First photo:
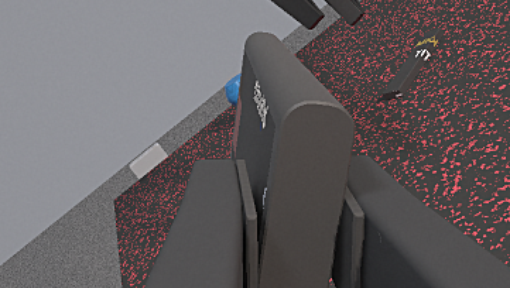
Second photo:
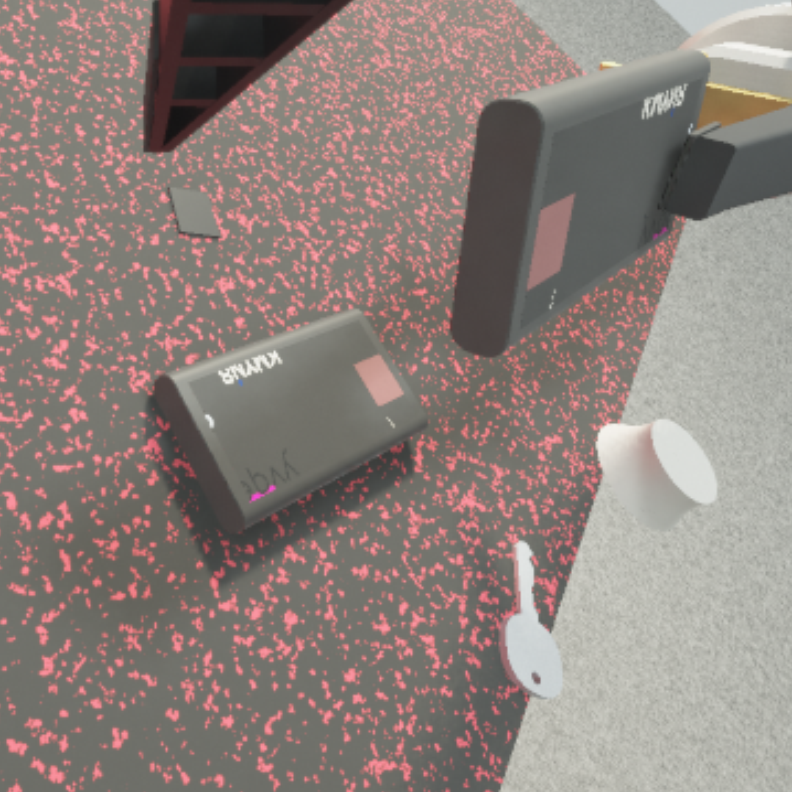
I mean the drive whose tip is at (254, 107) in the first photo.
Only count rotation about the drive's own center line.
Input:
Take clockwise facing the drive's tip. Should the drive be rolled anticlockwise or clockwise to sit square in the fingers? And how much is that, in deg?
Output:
8 deg clockwise
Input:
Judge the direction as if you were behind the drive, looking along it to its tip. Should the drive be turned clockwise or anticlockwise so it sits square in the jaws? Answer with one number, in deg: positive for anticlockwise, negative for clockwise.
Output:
8
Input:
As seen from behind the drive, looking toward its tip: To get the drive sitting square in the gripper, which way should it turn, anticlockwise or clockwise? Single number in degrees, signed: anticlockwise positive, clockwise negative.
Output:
8
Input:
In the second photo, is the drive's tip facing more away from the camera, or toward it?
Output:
toward
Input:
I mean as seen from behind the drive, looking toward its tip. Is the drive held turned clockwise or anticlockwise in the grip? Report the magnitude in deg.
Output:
8 deg clockwise
